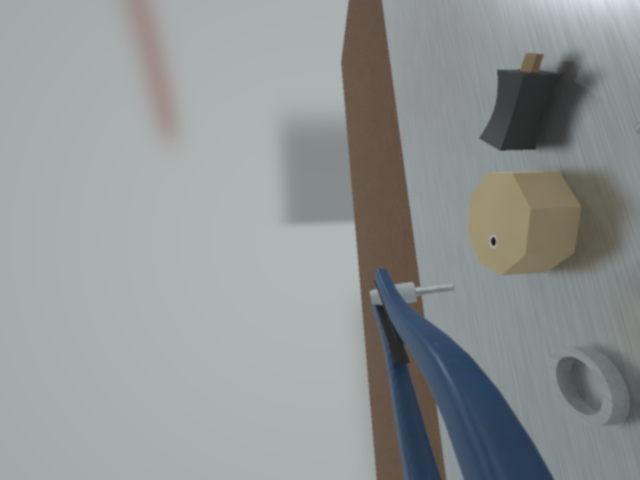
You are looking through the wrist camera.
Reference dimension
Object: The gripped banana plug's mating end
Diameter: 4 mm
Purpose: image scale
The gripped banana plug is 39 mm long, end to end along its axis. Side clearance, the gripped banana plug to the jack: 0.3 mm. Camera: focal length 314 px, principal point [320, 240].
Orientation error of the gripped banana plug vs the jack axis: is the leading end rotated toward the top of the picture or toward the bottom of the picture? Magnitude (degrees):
Up, 5.7 degrees

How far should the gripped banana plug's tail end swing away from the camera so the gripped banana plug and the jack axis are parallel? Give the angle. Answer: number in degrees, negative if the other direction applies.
-10.5

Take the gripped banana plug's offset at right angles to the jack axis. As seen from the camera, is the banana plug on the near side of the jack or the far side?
near

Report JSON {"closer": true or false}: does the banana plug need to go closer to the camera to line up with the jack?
{"closer": false}

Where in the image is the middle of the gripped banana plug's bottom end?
[453, 286]

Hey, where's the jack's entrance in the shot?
[493, 241]

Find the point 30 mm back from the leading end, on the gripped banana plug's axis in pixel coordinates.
[388, 295]

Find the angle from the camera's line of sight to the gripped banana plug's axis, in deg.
75.9 degrees

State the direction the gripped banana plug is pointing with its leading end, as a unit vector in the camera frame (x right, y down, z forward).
[0.98, -0.16, -0.13]

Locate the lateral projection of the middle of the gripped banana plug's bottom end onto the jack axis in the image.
[448, 243]

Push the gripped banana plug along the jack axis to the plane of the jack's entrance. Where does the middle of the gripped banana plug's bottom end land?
[499, 284]

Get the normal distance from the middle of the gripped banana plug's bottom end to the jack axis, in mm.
20 mm
